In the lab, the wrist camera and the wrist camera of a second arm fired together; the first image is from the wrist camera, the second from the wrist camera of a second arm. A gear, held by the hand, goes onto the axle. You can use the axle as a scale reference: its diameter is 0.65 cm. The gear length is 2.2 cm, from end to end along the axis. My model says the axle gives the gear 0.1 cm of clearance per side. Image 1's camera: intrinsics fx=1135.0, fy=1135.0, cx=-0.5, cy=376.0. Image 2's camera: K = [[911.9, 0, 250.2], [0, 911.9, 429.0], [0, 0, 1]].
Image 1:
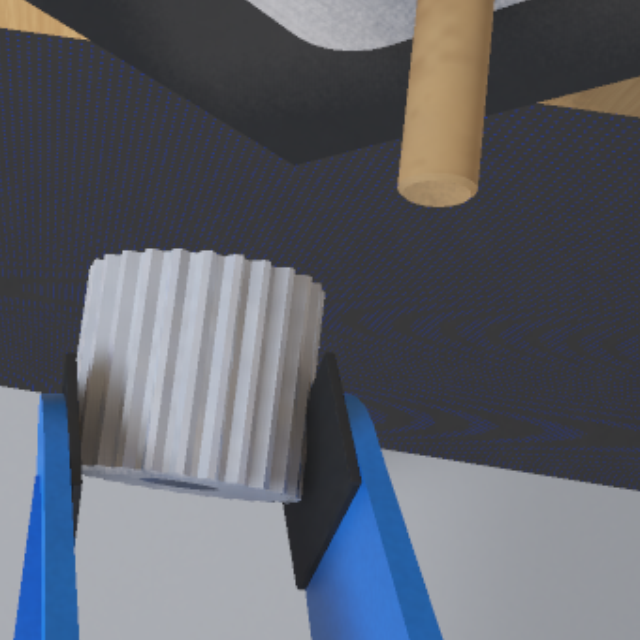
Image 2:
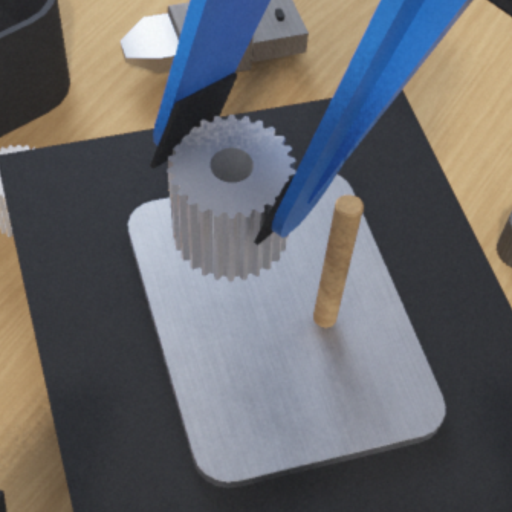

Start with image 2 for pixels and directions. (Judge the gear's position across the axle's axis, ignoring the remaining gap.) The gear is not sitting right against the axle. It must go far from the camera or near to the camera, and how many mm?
Far from the camera, by 14.9 mm.
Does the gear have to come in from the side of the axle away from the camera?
No
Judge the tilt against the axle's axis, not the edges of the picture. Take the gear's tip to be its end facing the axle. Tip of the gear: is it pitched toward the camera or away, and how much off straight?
Away, 4°
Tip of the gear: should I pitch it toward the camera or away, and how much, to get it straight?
Toward, 4°
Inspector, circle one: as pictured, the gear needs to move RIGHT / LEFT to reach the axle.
Right
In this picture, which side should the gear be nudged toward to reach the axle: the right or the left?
It should be nudged toward the right.
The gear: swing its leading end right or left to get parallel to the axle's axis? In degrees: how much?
left, 1°
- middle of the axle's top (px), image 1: (436, 193)
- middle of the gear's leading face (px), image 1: (205, 282)
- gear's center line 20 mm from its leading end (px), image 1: (181, 467)
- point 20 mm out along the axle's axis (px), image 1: (414, 419)
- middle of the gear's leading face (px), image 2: (230, 232)
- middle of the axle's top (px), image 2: (349, 204)
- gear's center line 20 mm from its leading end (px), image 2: (231, 171)
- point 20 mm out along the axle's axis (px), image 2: (364, 138)
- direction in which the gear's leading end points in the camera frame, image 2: [-0.03, 0.40, 0.92]
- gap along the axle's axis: 0.0029 m
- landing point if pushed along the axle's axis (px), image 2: (230, 241)
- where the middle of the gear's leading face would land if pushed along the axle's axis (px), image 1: (208, 257)
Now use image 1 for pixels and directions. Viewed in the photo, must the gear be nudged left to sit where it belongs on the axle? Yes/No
No
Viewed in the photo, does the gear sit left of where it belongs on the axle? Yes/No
Yes
